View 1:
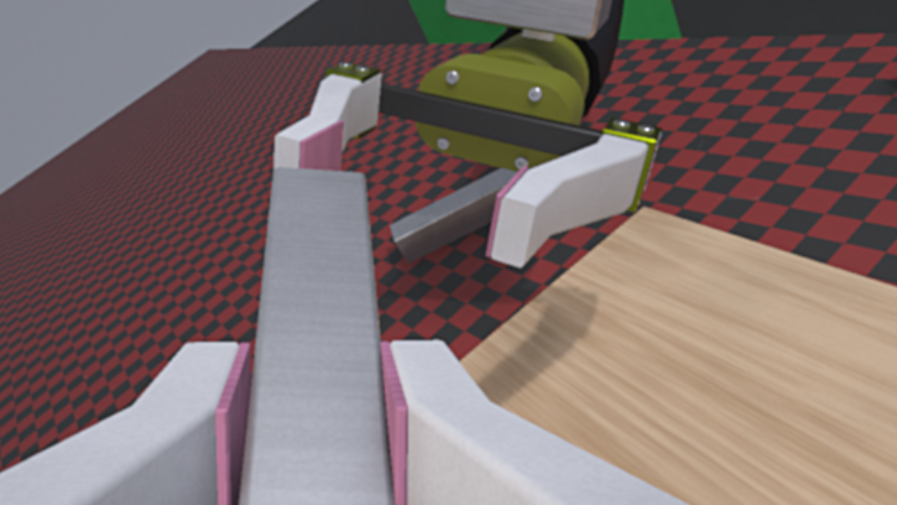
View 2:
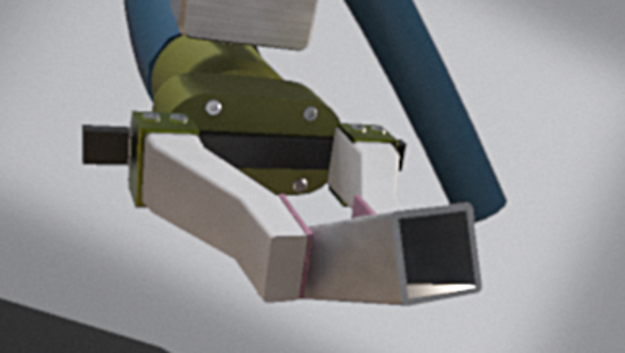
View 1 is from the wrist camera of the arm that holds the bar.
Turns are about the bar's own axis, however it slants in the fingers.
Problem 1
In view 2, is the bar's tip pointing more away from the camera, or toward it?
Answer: toward
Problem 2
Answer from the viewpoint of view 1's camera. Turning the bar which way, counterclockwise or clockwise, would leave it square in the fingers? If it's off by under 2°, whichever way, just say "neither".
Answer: counterclockwise
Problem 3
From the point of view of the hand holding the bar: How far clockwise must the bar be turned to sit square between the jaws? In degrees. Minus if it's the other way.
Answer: -5
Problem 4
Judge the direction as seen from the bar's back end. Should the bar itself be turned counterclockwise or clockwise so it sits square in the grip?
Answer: counterclockwise
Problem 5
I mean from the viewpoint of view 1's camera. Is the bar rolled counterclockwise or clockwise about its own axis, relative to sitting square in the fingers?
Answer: clockwise
